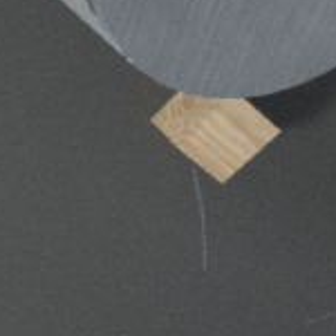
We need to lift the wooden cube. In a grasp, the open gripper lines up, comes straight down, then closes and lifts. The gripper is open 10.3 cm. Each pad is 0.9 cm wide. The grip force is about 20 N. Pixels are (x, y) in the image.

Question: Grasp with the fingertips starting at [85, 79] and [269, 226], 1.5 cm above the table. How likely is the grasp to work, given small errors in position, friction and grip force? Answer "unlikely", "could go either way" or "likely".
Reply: could go either way
